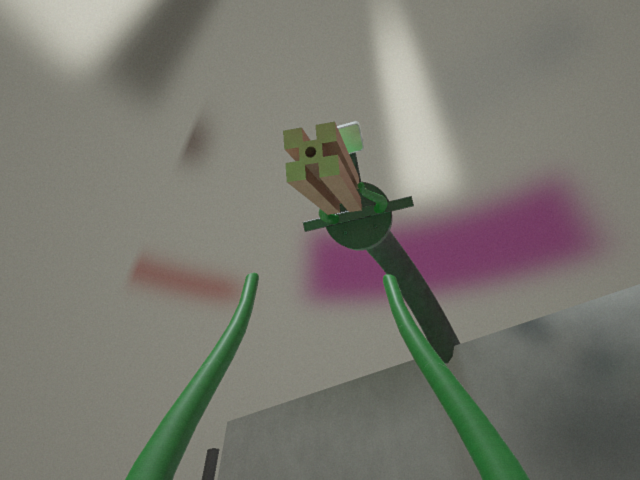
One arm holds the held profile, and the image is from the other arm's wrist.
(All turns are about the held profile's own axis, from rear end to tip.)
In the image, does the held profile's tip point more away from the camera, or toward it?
Toward
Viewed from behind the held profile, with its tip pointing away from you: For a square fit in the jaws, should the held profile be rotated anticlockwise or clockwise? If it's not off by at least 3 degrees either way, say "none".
Clockwise
